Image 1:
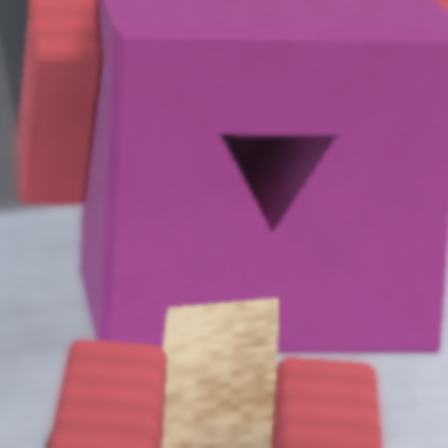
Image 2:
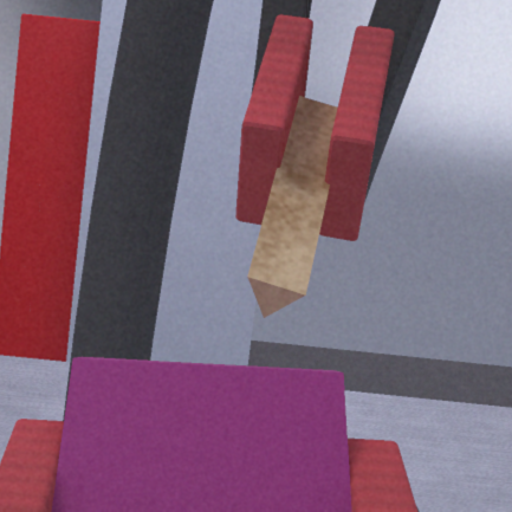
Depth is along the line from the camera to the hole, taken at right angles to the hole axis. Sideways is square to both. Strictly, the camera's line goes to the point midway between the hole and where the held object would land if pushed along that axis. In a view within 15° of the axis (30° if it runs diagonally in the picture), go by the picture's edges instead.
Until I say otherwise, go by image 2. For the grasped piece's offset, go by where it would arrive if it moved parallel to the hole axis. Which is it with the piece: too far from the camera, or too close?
Too far from the camera, 5.5 mm.

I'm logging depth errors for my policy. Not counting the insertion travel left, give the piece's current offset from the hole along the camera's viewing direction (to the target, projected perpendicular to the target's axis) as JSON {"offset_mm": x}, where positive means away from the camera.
{"offset_mm": 5.5}

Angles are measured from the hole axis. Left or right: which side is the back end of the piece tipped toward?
Right

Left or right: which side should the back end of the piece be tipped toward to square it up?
Left

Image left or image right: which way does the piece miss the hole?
Image right

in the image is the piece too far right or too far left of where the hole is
too far right

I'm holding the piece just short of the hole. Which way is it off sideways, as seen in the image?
Right.

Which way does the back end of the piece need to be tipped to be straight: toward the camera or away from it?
The back end needs to be tipped toward the camera.
